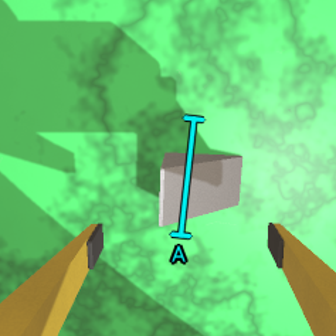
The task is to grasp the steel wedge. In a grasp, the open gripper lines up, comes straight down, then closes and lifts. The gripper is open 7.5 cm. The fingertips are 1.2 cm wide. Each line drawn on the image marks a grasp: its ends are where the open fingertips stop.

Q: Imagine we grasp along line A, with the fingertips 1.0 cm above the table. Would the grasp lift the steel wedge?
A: Yes.
